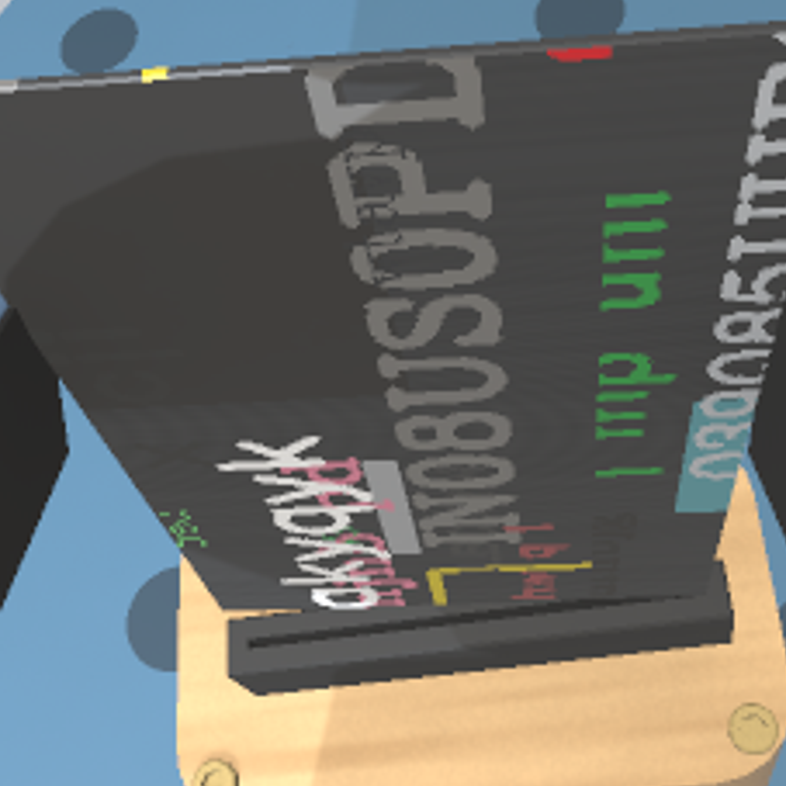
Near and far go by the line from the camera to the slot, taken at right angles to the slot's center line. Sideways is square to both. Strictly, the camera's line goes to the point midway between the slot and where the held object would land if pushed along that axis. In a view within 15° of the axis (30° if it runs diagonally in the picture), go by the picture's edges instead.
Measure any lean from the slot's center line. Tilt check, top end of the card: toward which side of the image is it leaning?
Right

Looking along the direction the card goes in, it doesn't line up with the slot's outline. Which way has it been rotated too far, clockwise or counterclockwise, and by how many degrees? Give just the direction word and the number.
clockwise 3

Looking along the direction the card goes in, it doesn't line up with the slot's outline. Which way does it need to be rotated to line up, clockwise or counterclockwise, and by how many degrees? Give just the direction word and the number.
counterclockwise 3

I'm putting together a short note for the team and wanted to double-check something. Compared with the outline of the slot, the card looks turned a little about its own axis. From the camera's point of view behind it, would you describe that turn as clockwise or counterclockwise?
Clockwise
